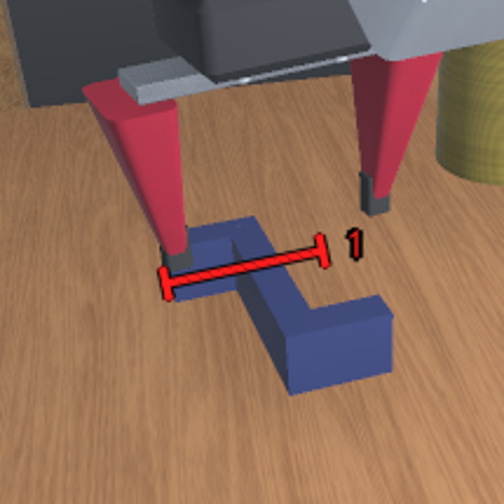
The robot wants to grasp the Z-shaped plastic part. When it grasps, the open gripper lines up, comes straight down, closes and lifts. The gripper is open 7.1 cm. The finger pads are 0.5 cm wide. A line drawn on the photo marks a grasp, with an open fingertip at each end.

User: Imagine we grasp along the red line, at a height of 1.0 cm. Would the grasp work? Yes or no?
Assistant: Yes
